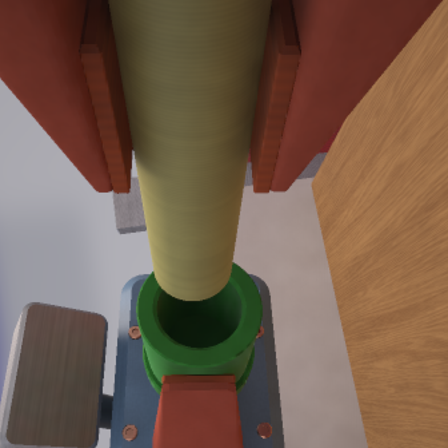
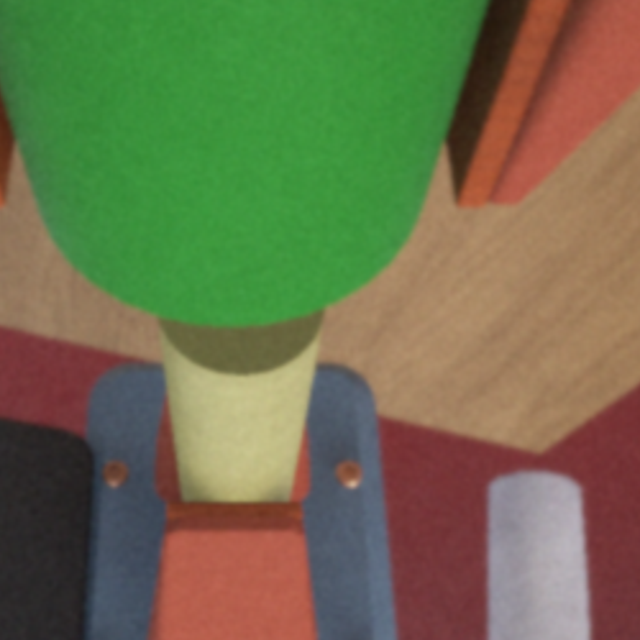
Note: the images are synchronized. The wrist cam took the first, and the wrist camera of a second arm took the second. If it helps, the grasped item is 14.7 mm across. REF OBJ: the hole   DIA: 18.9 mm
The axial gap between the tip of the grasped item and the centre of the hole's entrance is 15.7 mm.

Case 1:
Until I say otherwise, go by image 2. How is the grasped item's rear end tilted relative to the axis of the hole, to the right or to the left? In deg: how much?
Left, 0.1°
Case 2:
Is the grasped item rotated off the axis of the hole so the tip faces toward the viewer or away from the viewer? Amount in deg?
0.0°
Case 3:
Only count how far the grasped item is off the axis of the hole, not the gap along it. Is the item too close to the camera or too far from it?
Too close
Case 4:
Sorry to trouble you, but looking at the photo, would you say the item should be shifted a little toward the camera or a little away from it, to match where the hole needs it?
away
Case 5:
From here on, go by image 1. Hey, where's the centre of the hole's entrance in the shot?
x=199, y=306
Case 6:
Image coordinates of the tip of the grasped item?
x=192, y=265
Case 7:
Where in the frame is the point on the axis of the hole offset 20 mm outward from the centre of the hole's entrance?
x=200, y=258
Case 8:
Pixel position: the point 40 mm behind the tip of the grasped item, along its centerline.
x=191, y=76
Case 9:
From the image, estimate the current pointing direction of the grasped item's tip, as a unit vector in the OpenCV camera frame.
[-0.02, 0.44, 0.90]
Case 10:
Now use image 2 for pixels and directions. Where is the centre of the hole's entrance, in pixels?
x=230, y=162
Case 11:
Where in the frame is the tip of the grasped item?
x=240, y=301
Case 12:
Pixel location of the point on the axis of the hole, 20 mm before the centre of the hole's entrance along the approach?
x=230, y=314
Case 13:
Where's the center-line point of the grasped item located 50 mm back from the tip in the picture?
x=235, y=499
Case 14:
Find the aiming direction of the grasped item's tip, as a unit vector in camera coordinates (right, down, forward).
[0.00, -0.46, -0.89]
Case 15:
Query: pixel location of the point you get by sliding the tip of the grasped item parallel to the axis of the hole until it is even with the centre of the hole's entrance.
x=243, y=178
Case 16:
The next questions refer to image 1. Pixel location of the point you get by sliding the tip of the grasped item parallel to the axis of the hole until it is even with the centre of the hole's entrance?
x=192, y=302
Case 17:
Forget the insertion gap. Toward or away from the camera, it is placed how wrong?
Too far away from the camera
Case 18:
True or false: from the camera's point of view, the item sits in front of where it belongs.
False
